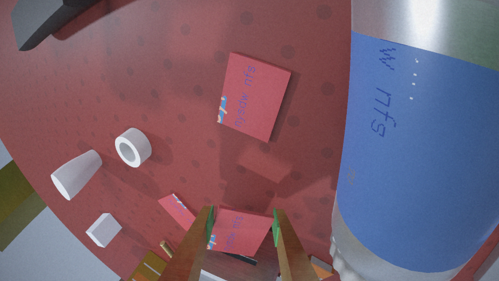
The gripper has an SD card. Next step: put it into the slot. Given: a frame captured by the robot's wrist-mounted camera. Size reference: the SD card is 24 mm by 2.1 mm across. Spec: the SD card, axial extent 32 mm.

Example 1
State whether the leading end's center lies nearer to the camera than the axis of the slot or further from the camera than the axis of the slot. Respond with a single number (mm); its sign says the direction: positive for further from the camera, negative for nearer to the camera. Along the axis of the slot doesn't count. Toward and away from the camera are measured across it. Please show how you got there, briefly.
Leading end at x=230, y=251, slot at x=234, y=254
Gap along the axis ≈ 4.3 mm
Pushed straight in, it lands at x=229, y=255
Its miss has a component of 1.2 px nearer to the camera
Scale that way ≈ 1.66 px/mm
Offset = 1.2 / 1.66 = 0.7 mm
=> -0.7

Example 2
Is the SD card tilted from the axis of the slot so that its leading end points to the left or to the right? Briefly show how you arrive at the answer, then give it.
Leading end at x=230, y=251
30 mm back along its center line: x=246, y=215
If it were straight, that would be at x=235, y=217
The difference has a component of 10.6 px to the right
At about 2.43 px/mm, that's 10.6 / 2.43 = 4.4 mm
Its rear end leans asin(4.4 / 30) = 8° that way, so its leading end points to the left
=> Left

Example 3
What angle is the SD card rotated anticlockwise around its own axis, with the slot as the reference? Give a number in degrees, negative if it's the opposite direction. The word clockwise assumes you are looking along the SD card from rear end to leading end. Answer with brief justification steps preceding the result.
Across its leading end, its midline runs from x=206, y=247 to x=253, y=255
Matched to the slot, that would run from x=209, y=240 to x=251, y=261
So it's rolled about 20° anticlockwise
=> 20

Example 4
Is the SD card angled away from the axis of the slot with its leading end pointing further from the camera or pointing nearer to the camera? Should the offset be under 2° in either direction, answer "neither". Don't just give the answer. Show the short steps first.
Leading end at x=230, y=251
30 mm back along its center line: x=246, y=215
If it were straight, that would be at x=235, y=217
The difference has a component of 4.9 px further from the camera
At about 1.92 px/mm, that's 4.9 / 1.92 = 2.6 mm
Its rear end leans asin(2.6 / 30) = 5° that way, so its leading end points nearer to the camera
=> Nearer
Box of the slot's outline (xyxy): [211, 243, 257, 265]
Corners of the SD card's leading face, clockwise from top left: x=207, y=245, x=253, y=253, x=253, y=256, x=206, y=249
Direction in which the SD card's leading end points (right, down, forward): [-0.28, 0.81, 0.52]
